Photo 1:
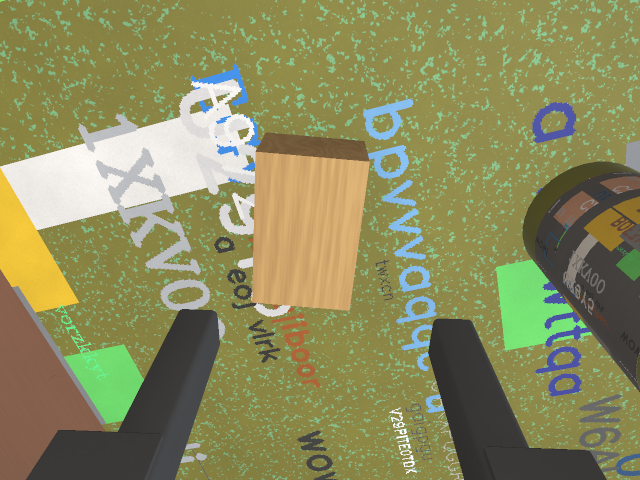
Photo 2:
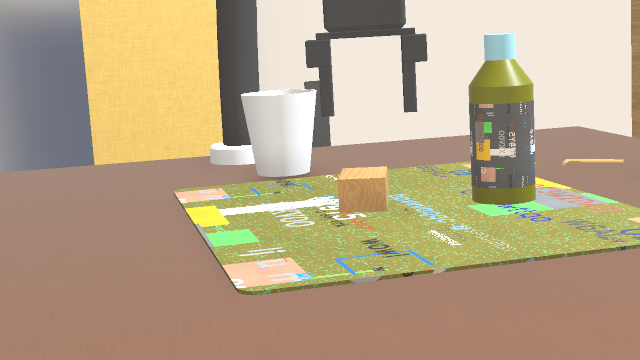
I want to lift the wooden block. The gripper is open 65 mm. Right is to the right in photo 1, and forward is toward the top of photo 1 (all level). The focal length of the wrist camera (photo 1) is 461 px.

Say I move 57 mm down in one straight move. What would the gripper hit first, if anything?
Nothing
